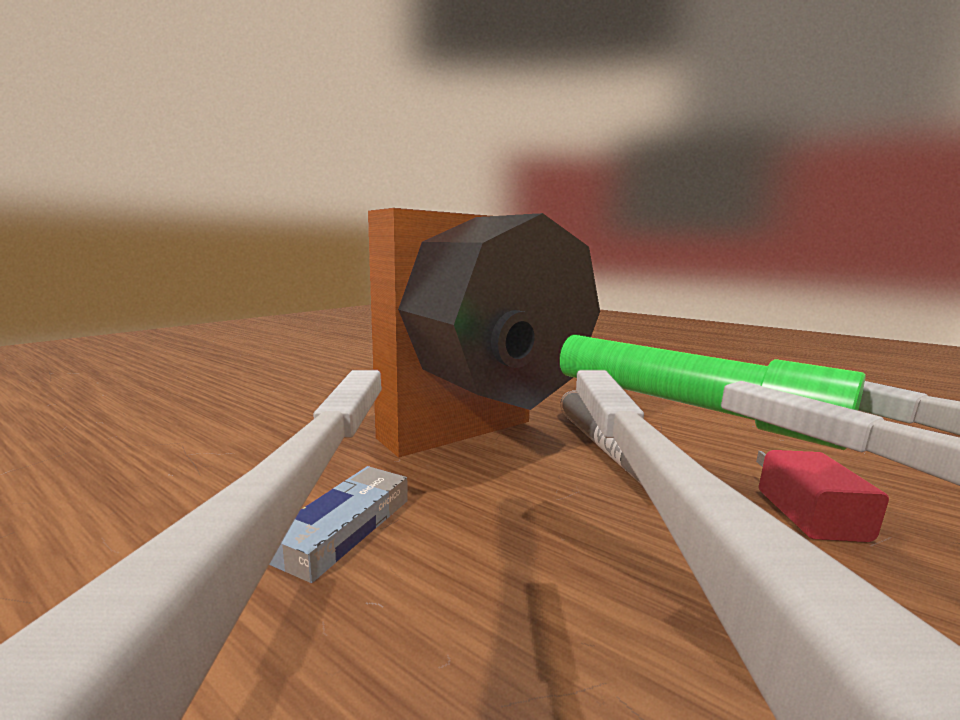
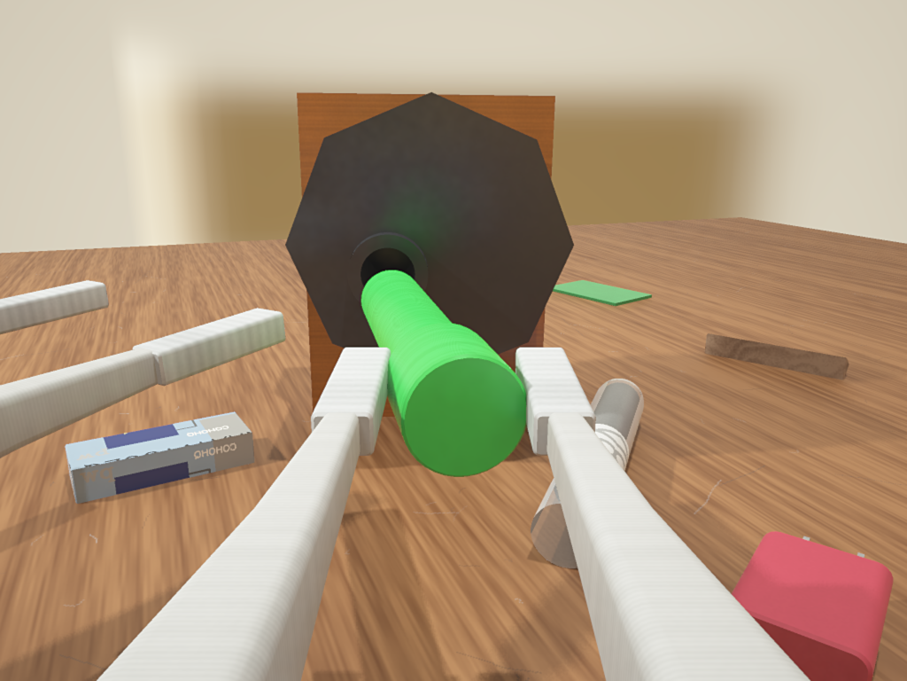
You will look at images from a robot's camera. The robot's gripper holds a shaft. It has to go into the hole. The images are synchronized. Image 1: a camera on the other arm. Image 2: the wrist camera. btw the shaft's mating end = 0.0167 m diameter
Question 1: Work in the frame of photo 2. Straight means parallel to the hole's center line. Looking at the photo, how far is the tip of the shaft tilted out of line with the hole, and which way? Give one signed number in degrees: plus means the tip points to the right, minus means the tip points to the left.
-9°
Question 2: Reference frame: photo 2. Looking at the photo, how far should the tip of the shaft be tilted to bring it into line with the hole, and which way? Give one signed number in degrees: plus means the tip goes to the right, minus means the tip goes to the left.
9°
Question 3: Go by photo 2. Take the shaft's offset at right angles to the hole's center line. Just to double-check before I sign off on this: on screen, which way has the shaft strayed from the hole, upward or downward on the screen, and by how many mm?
Downward, 1.2 mm
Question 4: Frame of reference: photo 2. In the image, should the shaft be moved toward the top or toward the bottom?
Top
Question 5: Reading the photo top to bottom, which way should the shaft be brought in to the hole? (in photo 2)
Toward the top
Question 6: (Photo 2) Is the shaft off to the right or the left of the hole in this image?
The right
